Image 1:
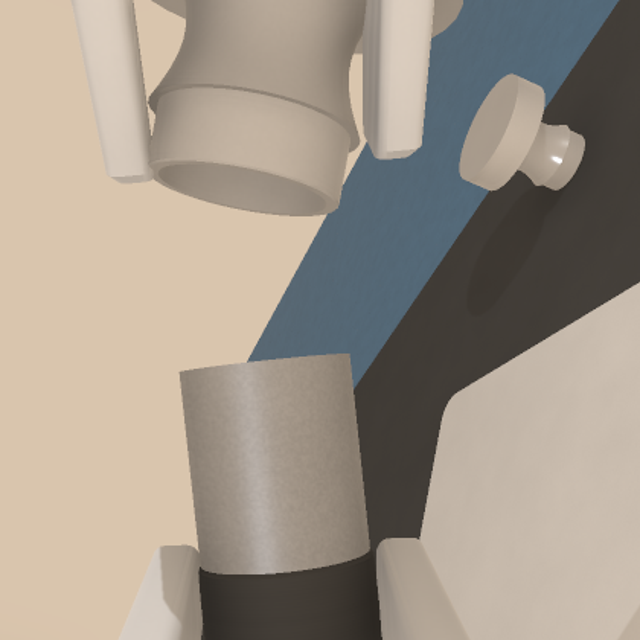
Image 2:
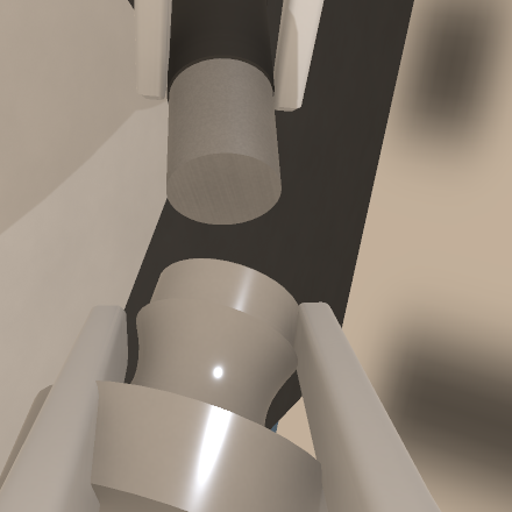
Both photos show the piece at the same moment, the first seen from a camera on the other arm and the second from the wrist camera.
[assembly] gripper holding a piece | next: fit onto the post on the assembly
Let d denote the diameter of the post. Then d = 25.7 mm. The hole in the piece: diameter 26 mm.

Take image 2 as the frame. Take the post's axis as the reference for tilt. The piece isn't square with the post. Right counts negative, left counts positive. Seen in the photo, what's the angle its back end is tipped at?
16°

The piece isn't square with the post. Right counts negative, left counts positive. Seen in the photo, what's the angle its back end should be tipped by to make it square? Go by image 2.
-16°

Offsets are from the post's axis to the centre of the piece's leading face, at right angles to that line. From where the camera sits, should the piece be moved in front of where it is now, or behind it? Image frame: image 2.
in front

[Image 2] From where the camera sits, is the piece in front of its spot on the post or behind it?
behind
